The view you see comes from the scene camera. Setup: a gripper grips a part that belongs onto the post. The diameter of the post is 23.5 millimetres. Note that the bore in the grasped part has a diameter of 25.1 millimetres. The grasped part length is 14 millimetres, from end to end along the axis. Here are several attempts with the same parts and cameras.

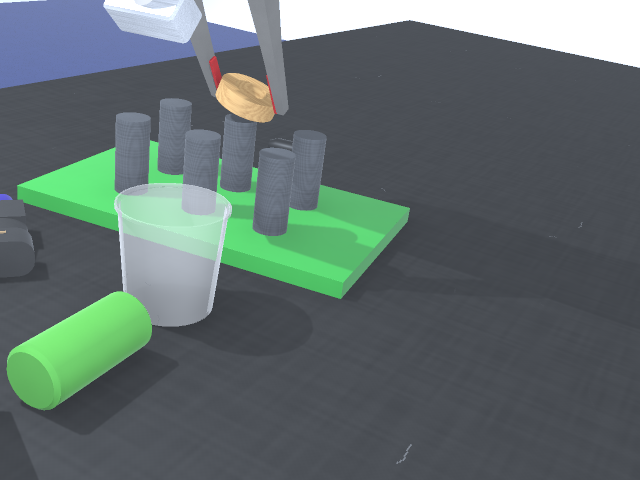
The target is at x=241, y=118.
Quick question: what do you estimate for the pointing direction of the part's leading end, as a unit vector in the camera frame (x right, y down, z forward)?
[-0.42, 0.77, 0.49]

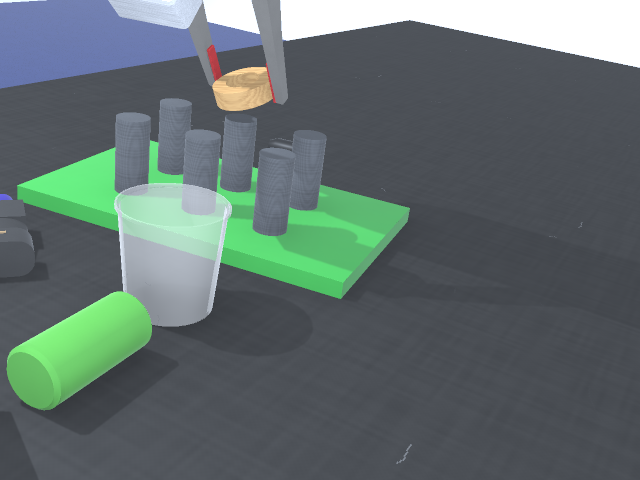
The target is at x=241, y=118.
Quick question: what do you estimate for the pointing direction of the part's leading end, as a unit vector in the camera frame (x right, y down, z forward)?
[0.19, 0.81, 0.55]

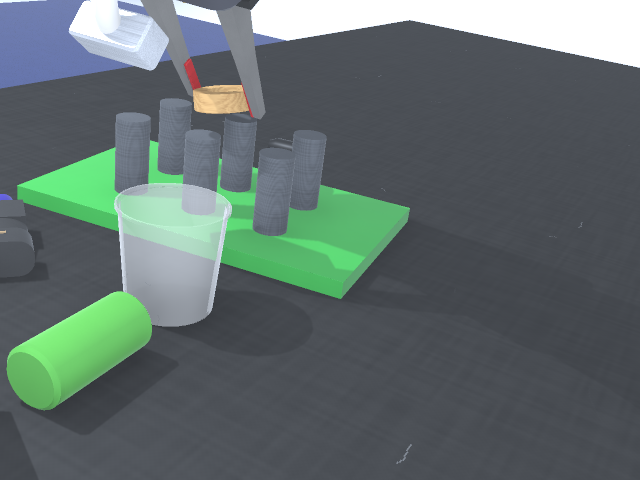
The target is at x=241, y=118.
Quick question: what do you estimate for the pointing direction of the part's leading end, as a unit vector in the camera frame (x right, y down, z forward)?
[0.03, 0.94, 0.34]

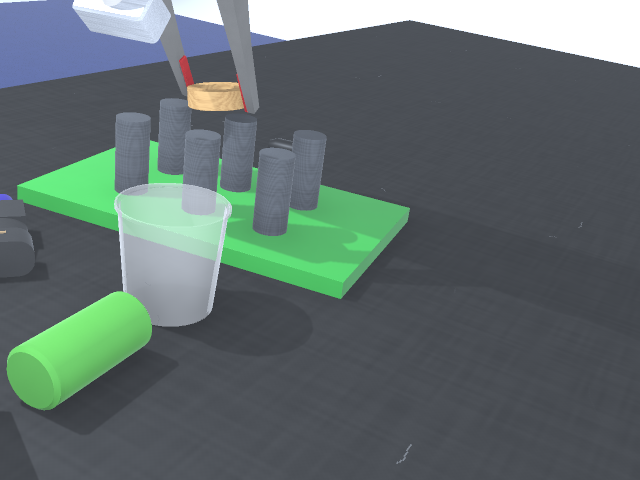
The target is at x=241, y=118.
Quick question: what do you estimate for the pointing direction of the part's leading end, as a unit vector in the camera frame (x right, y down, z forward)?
[-0.01, 0.94, 0.35]

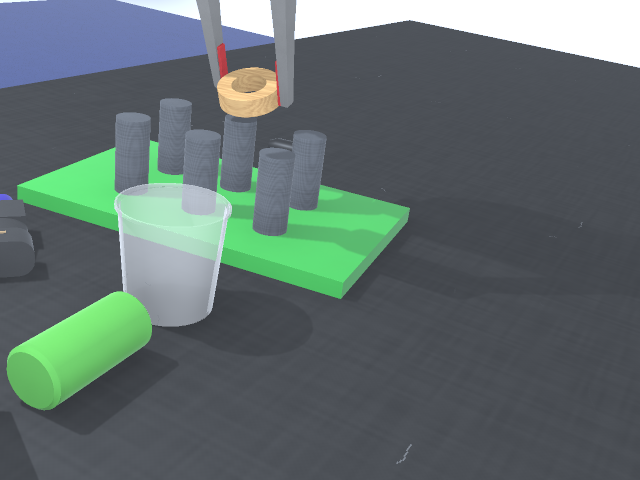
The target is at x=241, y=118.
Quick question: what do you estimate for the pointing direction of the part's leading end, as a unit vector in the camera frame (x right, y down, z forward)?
[0.06, 0.74, 0.67]

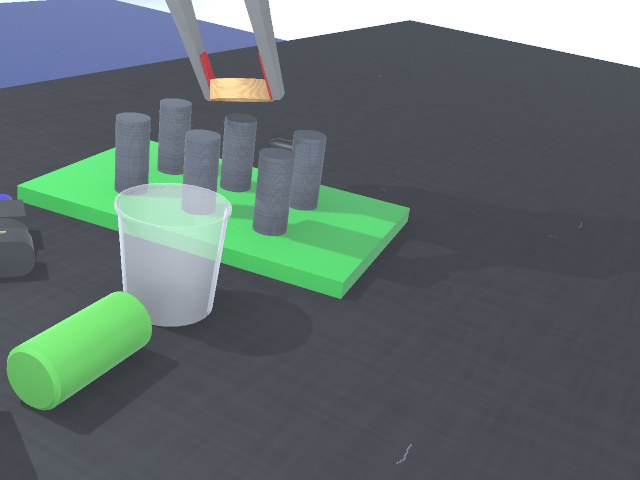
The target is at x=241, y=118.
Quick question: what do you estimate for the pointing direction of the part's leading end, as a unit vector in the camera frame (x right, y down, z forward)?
[-0.01, 0.99, 0.12]
